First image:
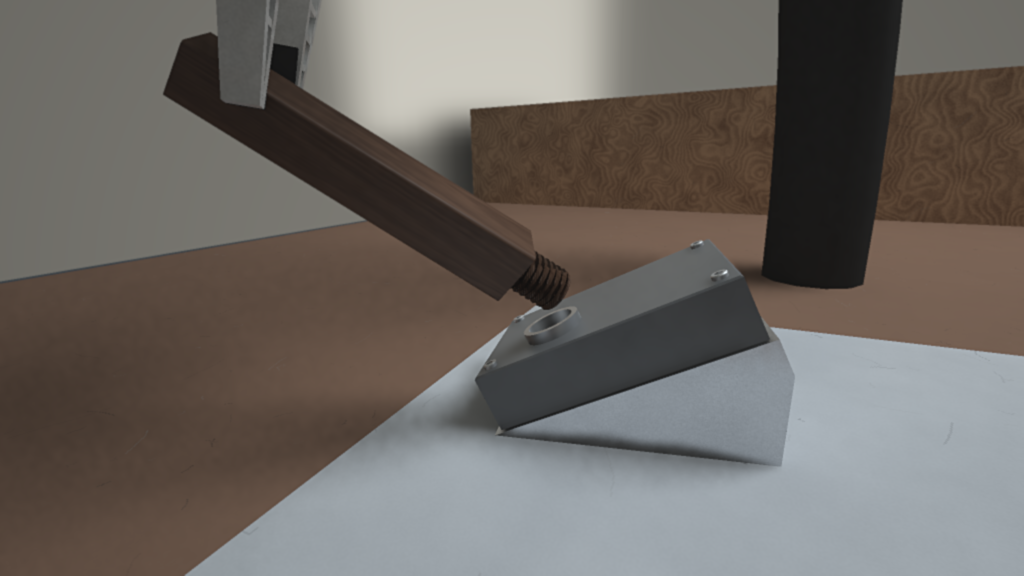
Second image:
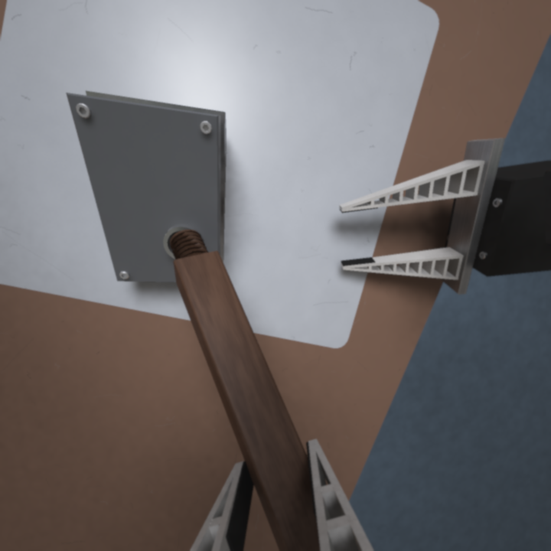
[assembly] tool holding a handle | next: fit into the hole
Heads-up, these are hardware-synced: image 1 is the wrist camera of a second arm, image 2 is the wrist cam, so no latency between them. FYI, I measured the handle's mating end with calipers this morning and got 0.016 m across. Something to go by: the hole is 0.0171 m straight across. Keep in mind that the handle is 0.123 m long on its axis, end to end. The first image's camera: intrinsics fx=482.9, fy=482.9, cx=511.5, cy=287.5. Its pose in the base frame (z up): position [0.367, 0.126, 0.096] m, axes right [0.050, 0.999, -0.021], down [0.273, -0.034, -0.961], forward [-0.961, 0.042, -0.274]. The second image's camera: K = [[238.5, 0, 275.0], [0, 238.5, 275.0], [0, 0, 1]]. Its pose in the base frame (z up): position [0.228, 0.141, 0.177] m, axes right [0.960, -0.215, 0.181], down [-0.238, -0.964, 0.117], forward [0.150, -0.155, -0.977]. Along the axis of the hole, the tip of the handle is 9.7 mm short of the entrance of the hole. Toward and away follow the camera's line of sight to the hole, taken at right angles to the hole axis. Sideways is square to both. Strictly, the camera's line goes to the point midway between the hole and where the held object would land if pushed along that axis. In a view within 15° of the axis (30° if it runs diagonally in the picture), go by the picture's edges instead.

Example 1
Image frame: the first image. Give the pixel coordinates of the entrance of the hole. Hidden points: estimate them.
(550,320)
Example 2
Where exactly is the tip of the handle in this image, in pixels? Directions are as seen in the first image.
(556,291)
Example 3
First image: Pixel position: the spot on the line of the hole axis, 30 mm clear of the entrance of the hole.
(513,246)
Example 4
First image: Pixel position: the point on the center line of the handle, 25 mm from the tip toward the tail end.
(498,255)
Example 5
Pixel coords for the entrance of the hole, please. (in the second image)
(183,245)
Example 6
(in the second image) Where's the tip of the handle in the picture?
(185,239)
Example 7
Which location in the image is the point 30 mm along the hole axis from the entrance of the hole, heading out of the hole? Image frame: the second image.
(172,273)
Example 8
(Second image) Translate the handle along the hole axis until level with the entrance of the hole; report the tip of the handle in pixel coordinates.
(188,232)
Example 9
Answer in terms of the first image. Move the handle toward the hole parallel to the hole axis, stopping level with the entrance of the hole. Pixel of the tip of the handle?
(568,315)
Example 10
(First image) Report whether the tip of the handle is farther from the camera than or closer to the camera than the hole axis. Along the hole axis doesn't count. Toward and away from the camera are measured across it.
Closer
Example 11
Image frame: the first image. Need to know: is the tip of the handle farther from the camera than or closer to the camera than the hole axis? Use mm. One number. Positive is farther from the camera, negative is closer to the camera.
-5.0
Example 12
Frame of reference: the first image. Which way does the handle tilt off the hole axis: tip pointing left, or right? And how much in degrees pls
29° right
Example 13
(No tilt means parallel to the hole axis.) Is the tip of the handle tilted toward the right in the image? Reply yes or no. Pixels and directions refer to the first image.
yes
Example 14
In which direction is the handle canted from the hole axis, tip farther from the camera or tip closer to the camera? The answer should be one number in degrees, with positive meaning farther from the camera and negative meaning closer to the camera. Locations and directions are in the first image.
18
